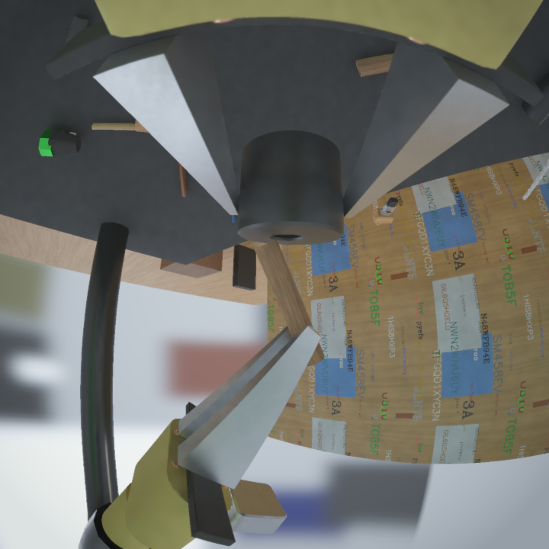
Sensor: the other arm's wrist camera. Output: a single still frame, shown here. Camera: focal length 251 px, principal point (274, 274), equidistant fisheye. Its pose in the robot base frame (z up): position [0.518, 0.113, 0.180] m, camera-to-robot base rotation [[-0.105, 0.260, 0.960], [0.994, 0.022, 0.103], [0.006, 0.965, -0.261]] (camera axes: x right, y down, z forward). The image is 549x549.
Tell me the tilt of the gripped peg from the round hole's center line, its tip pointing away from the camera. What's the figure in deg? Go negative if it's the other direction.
-10
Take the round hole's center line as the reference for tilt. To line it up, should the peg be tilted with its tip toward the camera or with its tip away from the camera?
Tilt it 10° with its tip away from the camera.
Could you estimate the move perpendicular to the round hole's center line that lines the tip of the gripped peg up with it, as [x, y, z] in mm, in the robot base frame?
[0.5, 12.0, -0.1]
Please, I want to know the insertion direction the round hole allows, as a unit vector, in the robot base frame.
[-0.23, 0.00, -0.97]
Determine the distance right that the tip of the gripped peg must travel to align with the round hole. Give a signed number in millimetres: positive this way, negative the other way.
11.9
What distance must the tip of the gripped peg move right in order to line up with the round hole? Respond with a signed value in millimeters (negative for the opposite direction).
11.9
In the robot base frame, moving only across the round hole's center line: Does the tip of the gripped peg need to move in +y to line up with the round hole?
yes
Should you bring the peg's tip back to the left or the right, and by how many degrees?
The right, 24°
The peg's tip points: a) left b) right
a
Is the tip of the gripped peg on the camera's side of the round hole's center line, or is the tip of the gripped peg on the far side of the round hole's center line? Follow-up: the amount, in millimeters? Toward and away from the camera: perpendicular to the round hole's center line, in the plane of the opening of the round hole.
Can't tell exactly from this view: somewhere between 7.0 mm to the camera's side and 6.0 mm to the far side. I'd look again from closer, or from another side.
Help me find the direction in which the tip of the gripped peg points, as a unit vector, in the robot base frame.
[-0.31, -0.42, -0.85]
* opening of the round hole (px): (287, 237)
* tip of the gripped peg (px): (265, 244)
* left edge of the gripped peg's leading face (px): (254, 249)
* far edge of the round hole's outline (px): (286, 240)
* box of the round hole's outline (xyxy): [271, 234, 302, 240]
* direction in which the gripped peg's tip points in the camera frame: [-0.39, -0.91, -0.11]
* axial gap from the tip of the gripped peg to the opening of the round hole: 4.2 mm
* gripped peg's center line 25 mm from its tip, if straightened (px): (264, 289)
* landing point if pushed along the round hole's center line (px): (265, 236)
